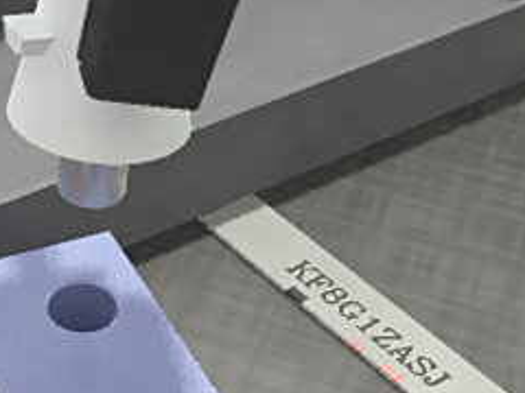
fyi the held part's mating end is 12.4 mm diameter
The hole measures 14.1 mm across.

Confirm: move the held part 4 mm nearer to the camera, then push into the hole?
No. Swing the held part's back end 3° to the left and 6° nearer to the camera, pivoting on its tip. Then make that move, and slide it straight in.
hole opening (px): (82, 305)
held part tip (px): (90, 190)
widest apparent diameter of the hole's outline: 71 px
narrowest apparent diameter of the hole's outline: 49 px
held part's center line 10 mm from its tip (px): (97, 137)
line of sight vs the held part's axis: 60°
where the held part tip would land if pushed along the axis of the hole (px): (85, 291)
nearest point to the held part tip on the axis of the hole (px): (87, 204)
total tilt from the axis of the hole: 7°
